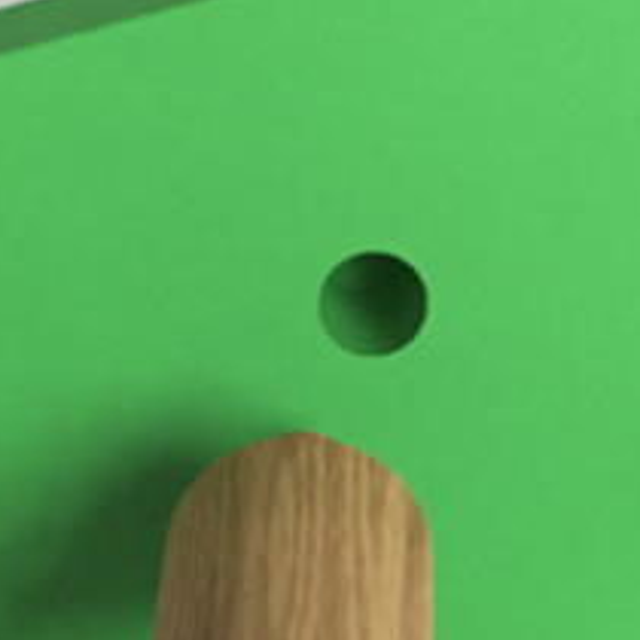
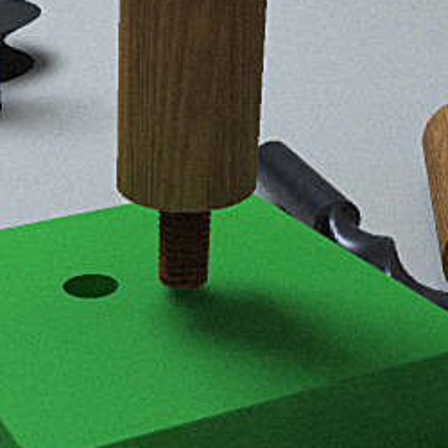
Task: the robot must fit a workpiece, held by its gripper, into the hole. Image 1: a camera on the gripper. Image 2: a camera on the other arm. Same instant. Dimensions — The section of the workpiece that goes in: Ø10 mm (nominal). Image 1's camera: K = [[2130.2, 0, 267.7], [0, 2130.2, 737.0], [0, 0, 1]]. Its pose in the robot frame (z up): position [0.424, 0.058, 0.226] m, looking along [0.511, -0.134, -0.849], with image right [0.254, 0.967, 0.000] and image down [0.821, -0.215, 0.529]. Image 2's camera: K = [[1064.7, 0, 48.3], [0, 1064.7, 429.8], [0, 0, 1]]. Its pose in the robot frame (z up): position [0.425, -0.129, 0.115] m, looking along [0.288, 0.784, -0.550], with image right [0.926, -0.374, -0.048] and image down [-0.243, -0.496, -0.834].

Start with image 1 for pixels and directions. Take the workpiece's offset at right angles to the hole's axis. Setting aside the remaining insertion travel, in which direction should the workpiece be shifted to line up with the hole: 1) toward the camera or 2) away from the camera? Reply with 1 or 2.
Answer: 1
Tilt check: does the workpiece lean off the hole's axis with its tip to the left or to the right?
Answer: right
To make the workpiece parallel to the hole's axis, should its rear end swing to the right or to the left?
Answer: right
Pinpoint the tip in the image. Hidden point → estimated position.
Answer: [304, 472]
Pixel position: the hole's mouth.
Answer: [373, 305]
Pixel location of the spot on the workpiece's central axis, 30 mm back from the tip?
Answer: [295, 610]
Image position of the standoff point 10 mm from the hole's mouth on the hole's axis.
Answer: [377, 341]
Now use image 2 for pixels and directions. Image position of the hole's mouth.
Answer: [90, 285]
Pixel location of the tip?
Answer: [182, 278]
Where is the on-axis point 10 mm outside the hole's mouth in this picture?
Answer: [89, 239]
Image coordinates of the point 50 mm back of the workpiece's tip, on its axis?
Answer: [191, 10]
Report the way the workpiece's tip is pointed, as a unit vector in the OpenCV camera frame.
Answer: [0.04, 0.81, 0.59]
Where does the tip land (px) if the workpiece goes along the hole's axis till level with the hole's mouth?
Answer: [182, 292]
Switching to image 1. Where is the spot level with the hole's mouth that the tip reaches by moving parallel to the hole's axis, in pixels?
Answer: [304, 460]
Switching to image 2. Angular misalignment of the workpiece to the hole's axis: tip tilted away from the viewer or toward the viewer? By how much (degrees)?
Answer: away, 2°
